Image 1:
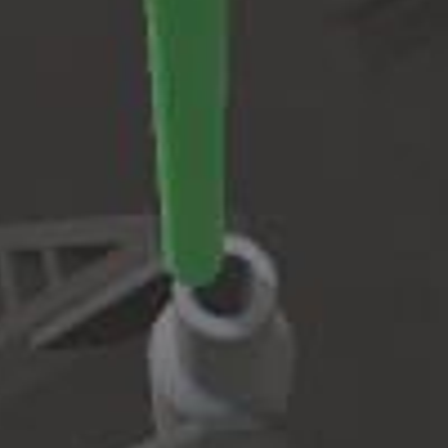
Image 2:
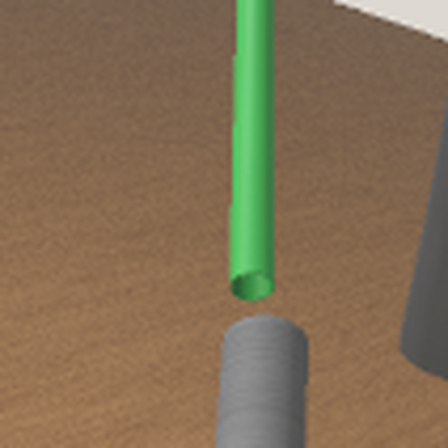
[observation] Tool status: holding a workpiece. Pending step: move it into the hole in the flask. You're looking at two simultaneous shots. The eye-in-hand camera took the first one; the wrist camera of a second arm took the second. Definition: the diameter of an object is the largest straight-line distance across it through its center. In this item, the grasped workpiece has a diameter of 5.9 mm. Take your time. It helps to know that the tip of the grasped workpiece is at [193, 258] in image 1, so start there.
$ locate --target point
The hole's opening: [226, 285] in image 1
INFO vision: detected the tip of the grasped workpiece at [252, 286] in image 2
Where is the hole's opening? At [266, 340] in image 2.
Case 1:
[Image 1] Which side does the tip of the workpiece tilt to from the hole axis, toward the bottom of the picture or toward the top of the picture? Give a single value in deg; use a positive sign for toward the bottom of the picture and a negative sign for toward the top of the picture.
2.6
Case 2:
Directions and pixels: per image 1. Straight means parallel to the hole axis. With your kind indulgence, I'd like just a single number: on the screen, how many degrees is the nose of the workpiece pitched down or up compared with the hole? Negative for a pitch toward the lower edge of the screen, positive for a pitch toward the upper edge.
-2.6°
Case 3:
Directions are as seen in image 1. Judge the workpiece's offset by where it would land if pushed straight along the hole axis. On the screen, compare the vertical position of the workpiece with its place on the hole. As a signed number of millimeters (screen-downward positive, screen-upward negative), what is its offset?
-1.3 mm
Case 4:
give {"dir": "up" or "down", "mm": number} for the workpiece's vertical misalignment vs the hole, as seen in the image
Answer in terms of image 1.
{"dir": "up", "mm": 1.3}
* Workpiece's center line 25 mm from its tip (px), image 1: [191, 178]
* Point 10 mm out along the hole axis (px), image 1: [227, 262]
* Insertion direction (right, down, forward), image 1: [0.01, 0.04, 1.00]
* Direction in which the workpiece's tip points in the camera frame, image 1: [0.02, 0.08, 1.00]
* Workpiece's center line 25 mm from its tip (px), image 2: [253, 152]
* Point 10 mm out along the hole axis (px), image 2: [269, 281]
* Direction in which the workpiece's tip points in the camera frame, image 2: [0.05, 0.81, -0.58]
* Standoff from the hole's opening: 6.4 mm
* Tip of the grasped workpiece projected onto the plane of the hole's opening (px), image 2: [249, 325]
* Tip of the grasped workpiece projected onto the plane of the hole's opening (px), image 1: [194, 273]
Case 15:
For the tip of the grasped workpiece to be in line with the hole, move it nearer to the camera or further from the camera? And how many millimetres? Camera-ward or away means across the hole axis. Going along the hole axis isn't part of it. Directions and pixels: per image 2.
Further, 2.8 mm
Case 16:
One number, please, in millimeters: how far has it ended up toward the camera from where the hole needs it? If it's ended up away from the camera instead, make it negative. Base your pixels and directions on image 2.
+2.8 mm
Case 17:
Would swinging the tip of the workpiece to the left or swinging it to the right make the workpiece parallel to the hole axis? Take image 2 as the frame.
Left
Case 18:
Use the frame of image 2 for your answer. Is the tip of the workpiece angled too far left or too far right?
Too far right
